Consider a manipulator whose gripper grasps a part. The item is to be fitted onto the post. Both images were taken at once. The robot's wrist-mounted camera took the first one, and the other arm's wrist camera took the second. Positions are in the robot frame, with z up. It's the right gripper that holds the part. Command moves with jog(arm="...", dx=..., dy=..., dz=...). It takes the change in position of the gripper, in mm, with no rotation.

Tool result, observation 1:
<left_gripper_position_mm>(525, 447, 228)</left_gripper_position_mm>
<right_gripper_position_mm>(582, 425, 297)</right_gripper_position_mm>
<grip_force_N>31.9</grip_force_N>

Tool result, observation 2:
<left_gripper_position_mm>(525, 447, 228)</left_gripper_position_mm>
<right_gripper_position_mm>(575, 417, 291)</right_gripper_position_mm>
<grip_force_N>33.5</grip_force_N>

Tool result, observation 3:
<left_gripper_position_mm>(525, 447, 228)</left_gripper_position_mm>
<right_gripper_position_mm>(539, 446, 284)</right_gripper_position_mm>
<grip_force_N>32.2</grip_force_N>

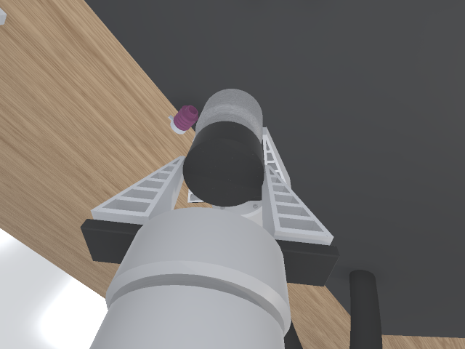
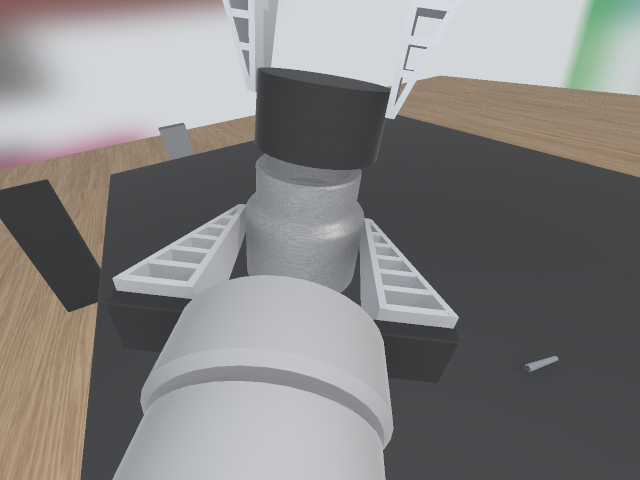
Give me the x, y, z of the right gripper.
(539, 446, 284)
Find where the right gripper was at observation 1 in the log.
(582, 425, 297)
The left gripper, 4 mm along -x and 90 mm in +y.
jog(arm="left", dx=-4, dy=90, dz=0)
